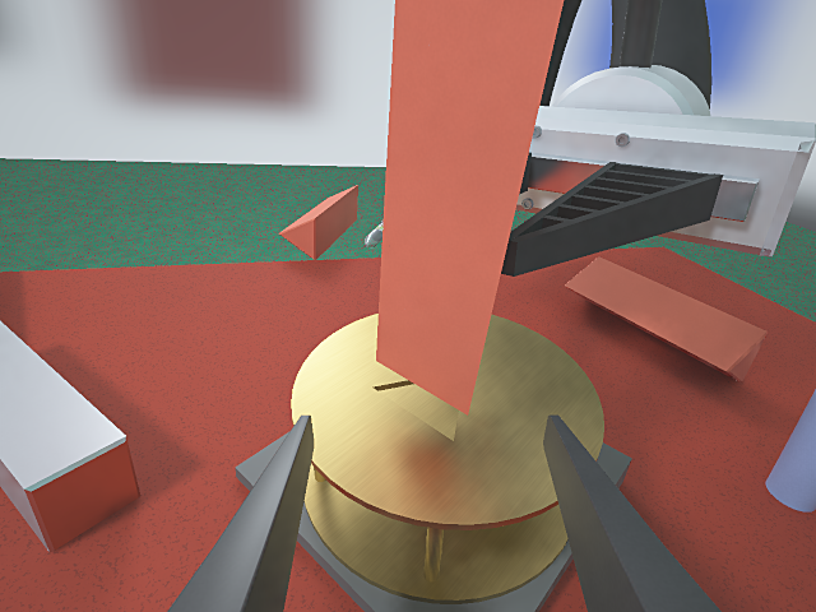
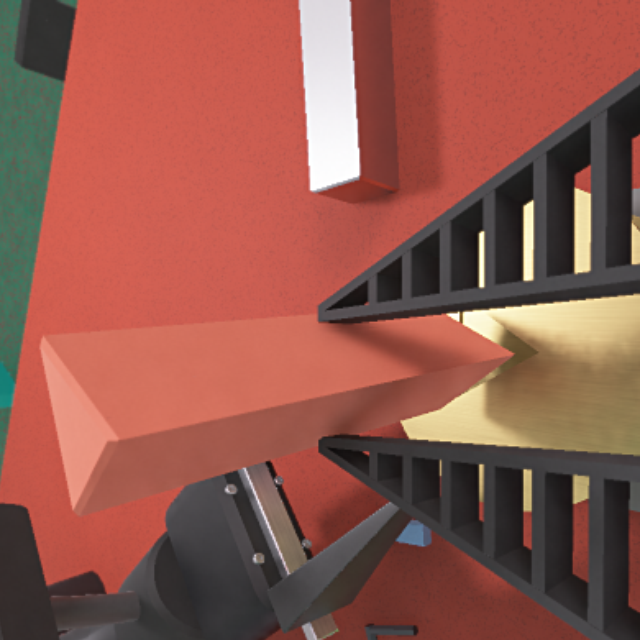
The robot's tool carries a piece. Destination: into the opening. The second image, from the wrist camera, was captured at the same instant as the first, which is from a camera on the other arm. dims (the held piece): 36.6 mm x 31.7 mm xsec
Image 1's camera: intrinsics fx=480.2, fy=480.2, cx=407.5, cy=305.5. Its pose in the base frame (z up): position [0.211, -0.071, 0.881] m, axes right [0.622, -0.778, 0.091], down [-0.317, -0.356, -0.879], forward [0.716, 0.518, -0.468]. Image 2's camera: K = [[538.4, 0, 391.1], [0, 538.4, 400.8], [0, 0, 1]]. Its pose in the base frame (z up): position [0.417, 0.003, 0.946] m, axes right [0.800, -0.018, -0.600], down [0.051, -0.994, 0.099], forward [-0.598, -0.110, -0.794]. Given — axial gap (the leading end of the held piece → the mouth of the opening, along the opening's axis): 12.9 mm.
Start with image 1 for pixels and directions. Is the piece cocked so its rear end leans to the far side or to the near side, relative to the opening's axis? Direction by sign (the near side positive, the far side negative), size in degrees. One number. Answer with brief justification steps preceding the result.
If it were straight, the piece would be seen about 50° from end-on
It's seen about 46° from end-on
Its rear end leans 50 - 46 = 4° to the near side, so its leading end points to the far side
Final answer: 4
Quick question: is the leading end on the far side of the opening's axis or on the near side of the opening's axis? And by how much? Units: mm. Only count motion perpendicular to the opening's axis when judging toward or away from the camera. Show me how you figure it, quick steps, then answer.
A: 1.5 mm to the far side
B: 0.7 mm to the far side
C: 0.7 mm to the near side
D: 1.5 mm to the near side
Image 1: leading end at [437, 371], opening at [430, 396]
Image 2: leading end at [461, 356], opening at [483, 349]
Let g be the gap along the axis, d the offset away from image 1's camera, and s the offset to the right in image 1
s ≈ 1.7 mm
In image 1 it looks 8.5 mm out along the axis: 0.74 g + 0.68 d = 8.5
In image 2 it looks 7.2 mm out along the axis: 0.54 g - 0.71 d - 0.45 s = 7.2
Solving: g = 12.8 mm, d = -1.5 mm
Final answer: D
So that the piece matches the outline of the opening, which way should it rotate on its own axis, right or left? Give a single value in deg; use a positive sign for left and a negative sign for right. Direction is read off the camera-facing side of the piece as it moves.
6
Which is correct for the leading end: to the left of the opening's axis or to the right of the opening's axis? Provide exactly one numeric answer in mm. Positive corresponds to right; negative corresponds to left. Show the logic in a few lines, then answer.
Leading end at [437, 371], opening at [430, 396]
Gap along the axis ≈ 12.9 mm
Pushed straight in, it lands at [435, 400]
Its miss has a component of 4.9 px right
Scale that way ≈ 2.83 px/mm
Offset = 4.9 / 2.83 = 1.7 mm
Final answer: 1.7
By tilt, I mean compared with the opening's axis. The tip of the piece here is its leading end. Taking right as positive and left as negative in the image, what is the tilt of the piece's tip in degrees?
-3°
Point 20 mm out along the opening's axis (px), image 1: [433, 352]
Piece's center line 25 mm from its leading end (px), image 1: [446, 313]
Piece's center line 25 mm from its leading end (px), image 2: [412, 366]
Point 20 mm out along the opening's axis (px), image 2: [449, 350]
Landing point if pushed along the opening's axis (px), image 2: [482, 355]
